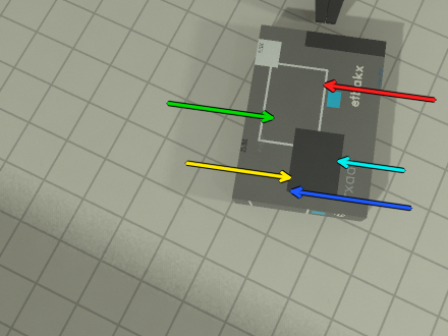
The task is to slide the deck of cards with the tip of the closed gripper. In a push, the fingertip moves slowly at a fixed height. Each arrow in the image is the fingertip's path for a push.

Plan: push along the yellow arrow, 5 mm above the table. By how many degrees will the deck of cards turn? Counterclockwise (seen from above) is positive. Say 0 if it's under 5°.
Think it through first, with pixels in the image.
The push goes from (187, 163) to (289, 177).
In the image, it goes mostly right.
The center of mass is at (310, 122).
The push's line passes below the center of mass.
Pushing right, below the center of mass, turns it counterclockwise.
Answer: 24
